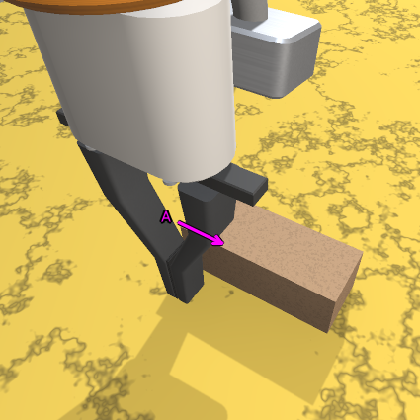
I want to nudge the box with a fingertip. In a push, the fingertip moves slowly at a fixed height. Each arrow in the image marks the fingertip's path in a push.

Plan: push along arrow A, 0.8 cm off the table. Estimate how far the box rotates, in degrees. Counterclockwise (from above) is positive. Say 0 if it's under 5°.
0
